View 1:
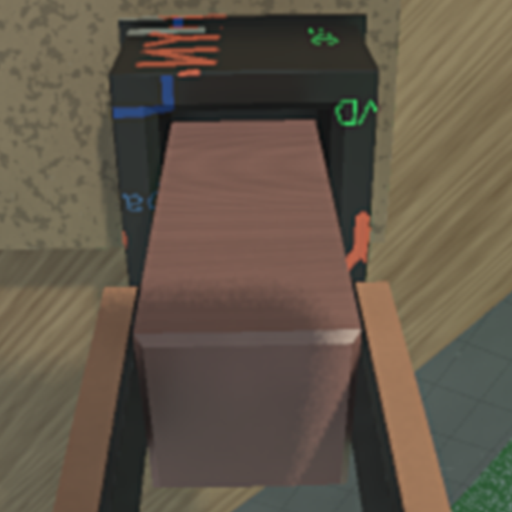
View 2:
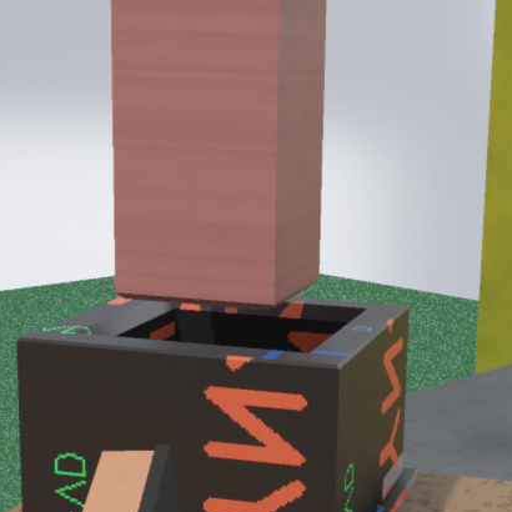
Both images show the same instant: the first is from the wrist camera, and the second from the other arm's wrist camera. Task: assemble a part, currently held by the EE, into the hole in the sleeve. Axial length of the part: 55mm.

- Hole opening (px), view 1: (246, 193)
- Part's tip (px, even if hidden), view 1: (244, 182)
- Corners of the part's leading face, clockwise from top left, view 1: (179, 126), (307, 123), (305, 235), (185, 237)
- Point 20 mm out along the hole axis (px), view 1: (247, 255)
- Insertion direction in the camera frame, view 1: [-0.01, -0.50, 0.87]
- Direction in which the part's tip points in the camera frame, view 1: [-0.01, -0.50, 0.87]
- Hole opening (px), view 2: (230, 319)
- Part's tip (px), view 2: (222, 291)
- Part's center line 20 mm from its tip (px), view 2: (222, 145)
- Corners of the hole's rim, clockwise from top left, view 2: (94, 331), (174, 295), (352, 309), (298, 348)
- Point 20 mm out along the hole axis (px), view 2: (232, 179)
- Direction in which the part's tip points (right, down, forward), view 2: [-0.04, 0.97, 0.23]
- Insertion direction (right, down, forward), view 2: [-0.04, 0.97, 0.23]
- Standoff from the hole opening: 4.8 mm
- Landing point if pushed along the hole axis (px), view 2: (221, 325)
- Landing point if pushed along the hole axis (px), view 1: (244, 169)
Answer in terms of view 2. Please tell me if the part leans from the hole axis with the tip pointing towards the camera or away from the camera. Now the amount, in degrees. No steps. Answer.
0°
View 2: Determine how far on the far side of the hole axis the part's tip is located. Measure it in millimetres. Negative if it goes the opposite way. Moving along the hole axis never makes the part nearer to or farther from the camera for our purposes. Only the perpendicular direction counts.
-4.3
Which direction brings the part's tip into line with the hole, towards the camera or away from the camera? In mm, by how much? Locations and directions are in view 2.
4.3 mm away
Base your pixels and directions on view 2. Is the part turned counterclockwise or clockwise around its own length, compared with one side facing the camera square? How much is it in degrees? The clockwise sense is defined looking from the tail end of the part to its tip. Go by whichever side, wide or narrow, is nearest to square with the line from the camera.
20° clockwise
